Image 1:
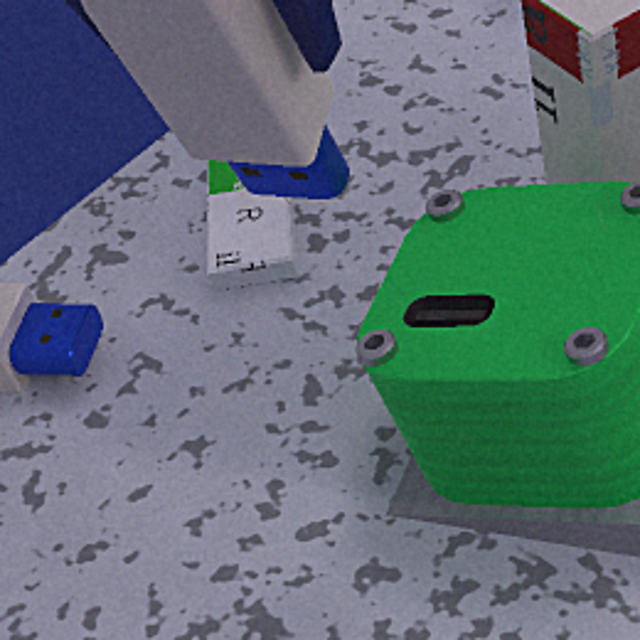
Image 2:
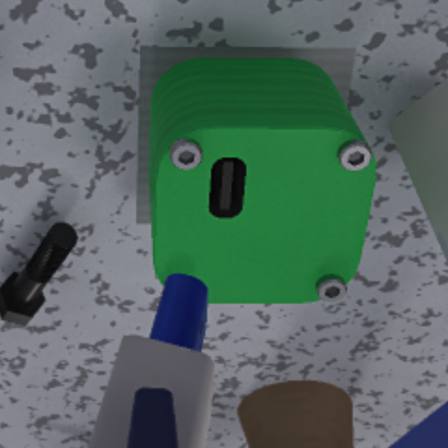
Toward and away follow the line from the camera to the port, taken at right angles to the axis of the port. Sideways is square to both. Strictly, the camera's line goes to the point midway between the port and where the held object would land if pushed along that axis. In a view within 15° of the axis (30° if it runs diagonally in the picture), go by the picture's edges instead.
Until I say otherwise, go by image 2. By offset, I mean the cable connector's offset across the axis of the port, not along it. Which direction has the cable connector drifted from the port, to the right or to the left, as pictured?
It has drifted to the left.
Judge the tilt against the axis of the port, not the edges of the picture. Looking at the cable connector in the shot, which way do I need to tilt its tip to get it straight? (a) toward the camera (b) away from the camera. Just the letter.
b
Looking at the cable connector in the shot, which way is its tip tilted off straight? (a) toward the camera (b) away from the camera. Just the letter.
a
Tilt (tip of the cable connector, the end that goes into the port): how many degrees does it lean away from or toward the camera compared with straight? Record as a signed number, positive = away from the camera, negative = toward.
-7°
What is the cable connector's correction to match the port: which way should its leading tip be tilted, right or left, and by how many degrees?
Left, 18 degrees
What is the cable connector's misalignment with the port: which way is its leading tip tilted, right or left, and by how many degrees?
Right, 18 degrees
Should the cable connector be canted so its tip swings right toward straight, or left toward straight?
Left
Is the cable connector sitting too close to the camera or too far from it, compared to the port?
Too close
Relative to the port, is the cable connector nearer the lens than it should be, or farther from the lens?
Nearer
